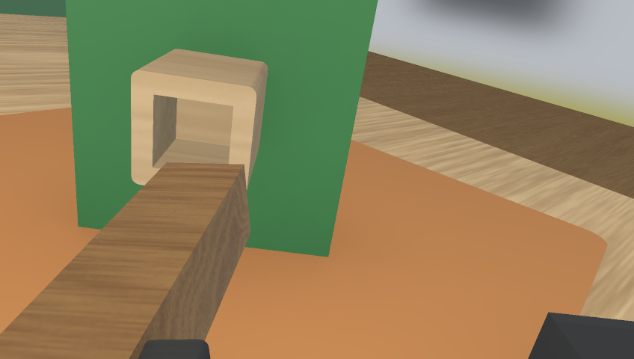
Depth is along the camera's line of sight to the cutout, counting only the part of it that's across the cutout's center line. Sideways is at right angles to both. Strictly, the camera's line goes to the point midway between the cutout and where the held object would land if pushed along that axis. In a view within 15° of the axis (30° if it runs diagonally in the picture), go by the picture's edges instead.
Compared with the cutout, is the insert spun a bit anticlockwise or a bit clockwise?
anticlockwise
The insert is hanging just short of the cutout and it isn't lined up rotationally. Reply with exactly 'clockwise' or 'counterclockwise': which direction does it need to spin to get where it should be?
clockwise
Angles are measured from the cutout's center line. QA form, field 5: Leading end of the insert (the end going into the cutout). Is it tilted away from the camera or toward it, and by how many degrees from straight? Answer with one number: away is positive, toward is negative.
-5°
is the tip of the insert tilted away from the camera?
no
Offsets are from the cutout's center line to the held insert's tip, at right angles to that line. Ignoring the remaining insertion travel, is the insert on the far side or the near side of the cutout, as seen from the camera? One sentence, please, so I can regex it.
It is on the far side.
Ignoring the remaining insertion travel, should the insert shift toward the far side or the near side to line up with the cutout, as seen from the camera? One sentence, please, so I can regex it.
It should shift toward the near side.
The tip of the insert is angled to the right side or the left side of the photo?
It is angled to the right side.
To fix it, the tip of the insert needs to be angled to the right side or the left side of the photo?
It needs to be angled to the left side.
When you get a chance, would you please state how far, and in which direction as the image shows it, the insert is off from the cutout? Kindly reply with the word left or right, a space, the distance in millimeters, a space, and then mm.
right 9 mm
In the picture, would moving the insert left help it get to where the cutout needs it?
Yes
